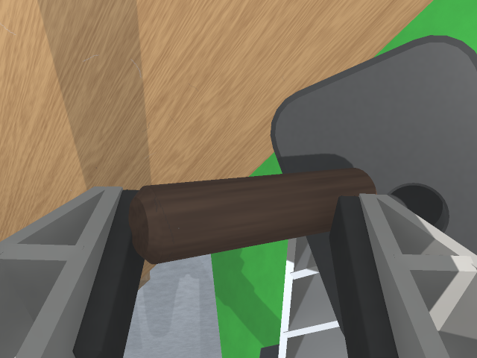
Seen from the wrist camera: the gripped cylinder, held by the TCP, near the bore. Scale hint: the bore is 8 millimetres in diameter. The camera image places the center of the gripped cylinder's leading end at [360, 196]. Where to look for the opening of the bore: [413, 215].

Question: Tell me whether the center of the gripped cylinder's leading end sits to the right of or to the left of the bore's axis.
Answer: left

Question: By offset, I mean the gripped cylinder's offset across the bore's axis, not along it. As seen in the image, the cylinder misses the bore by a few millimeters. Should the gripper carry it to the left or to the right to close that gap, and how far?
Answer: To the right, 6.7 mm

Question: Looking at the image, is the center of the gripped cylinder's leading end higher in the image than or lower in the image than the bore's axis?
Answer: higher

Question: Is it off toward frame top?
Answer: Yes

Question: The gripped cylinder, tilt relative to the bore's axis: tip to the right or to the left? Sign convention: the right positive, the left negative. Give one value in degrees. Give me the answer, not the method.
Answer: 36

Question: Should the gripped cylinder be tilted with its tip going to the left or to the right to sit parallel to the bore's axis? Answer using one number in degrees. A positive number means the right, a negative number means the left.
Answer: -36
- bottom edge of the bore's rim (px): [412, 244]
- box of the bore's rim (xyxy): [381, 185, 446, 244]
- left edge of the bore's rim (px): [381, 213]
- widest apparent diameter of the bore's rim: 64 px
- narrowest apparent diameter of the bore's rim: 59 px
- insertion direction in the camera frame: [0.35, -0.11, 0.93]
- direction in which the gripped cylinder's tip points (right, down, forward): [0.84, -0.07, 0.54]

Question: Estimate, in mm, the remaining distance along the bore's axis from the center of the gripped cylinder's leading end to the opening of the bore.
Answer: Unclear when looking along the axis: about 0 to 11 mm. A side view would settle it.
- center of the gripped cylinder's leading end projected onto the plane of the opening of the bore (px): [361, 193]
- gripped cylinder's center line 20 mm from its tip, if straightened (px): [333, 228]
